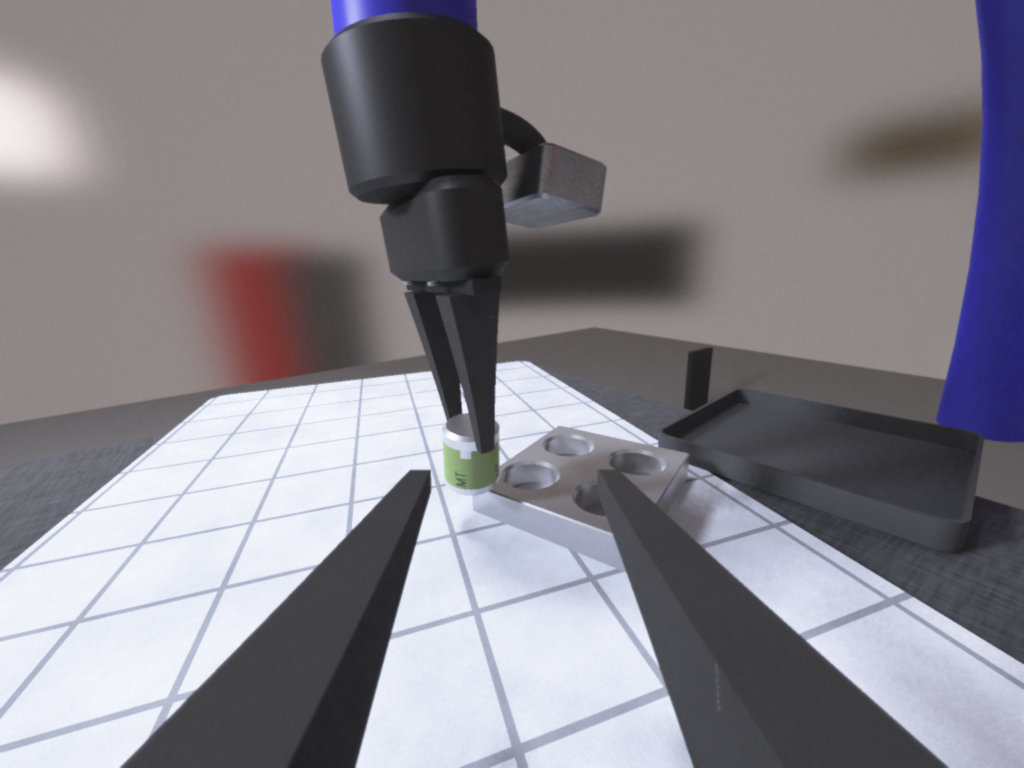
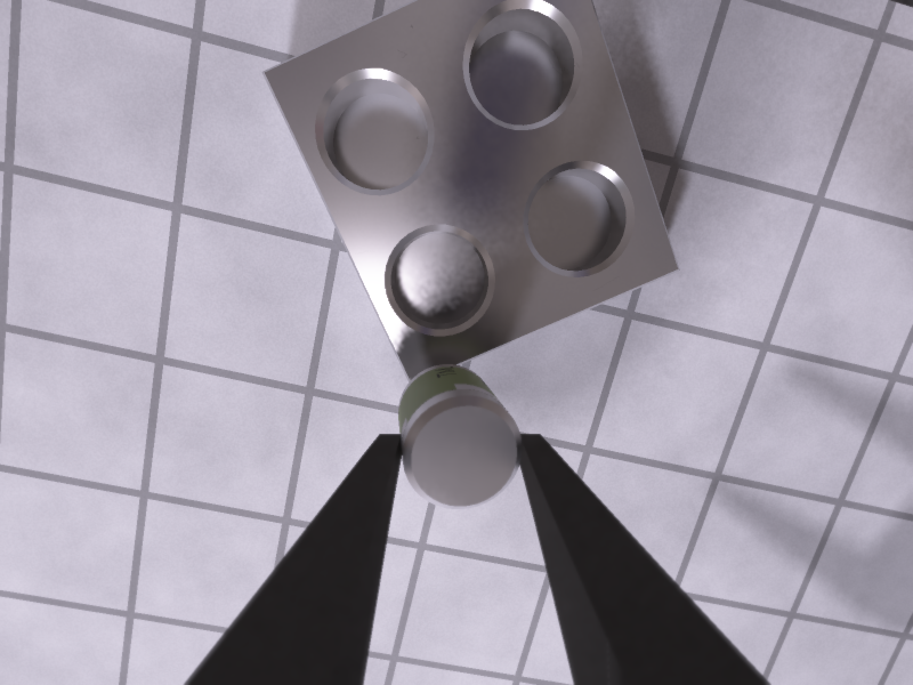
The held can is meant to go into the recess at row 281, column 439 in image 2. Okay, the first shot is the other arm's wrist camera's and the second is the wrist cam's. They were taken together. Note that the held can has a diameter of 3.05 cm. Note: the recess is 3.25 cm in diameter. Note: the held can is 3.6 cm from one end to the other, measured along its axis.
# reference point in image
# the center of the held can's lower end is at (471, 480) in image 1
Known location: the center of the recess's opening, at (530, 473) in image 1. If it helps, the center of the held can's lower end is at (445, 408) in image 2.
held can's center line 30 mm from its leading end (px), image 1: (471, 434)
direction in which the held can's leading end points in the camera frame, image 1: [-0.02, 0.92, 0.39]
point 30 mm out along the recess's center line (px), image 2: (439, 288)
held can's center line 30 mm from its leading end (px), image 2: (460, 446)
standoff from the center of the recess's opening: 9.3 mm
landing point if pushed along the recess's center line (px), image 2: (444, 399)
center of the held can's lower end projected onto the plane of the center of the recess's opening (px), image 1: (473, 495)
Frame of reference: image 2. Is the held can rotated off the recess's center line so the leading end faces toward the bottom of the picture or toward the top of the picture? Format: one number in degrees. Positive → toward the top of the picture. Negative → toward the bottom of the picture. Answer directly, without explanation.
0
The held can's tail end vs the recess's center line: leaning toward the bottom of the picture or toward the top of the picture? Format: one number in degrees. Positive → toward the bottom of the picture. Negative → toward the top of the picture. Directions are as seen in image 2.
0
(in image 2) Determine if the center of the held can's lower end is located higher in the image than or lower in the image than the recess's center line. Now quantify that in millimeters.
lower, 40.4 mm
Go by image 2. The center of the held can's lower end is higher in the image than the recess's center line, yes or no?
no
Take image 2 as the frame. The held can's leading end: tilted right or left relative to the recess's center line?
left
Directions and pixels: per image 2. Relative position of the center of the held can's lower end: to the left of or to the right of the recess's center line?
right
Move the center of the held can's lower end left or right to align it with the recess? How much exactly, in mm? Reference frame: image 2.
left, 1.5 mm
